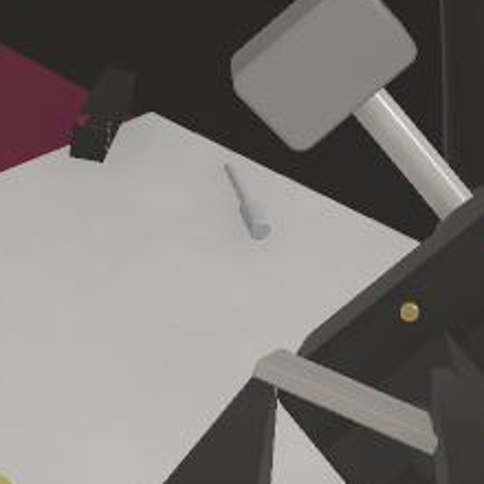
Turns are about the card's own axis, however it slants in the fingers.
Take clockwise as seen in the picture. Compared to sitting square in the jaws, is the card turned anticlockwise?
no
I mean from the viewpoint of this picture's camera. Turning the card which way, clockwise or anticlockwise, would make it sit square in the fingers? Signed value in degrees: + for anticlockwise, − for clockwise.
23
